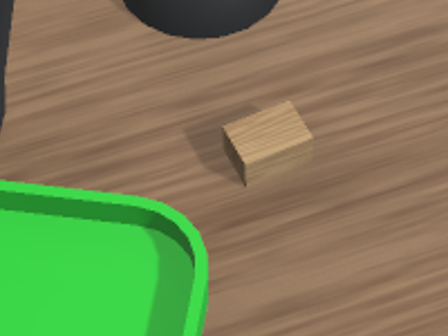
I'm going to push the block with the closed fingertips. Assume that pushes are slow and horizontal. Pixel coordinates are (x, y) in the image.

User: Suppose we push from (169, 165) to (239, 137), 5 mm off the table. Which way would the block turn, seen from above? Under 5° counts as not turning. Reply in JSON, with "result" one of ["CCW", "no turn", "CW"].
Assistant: {"result": "CW"}
